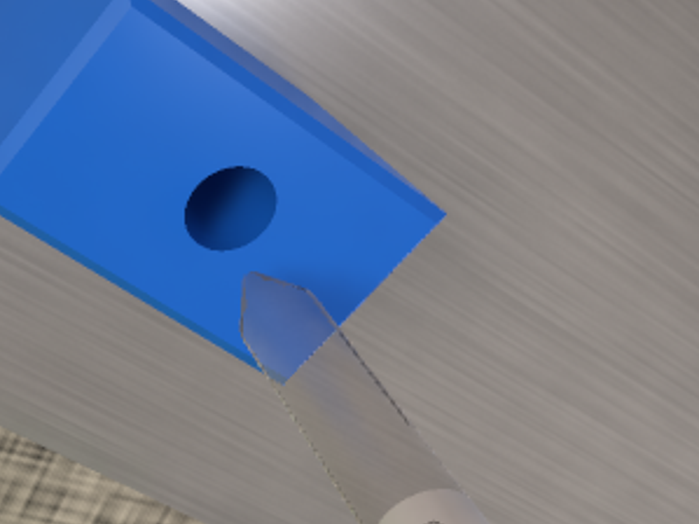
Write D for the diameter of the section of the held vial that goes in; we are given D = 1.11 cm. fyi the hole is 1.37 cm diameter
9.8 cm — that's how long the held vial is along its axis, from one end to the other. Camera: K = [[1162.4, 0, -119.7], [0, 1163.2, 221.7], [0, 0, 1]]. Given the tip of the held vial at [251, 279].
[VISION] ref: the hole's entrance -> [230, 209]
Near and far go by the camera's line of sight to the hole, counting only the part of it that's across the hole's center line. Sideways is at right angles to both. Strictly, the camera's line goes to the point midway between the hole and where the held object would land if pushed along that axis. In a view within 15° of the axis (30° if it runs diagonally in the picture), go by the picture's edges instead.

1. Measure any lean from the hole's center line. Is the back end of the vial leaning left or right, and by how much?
Left, 2°
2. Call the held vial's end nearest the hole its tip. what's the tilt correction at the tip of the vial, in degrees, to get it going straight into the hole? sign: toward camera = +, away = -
-3°
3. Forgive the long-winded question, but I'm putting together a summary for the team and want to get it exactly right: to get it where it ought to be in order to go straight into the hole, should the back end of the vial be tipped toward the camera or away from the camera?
Toward
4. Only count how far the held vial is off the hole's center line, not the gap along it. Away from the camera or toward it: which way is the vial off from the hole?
away
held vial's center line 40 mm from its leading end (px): [387, 474]
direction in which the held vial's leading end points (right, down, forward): [-0.11, -0.50, 0.86]
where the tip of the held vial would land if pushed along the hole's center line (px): [232, 253]
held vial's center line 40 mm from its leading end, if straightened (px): [389, 459]
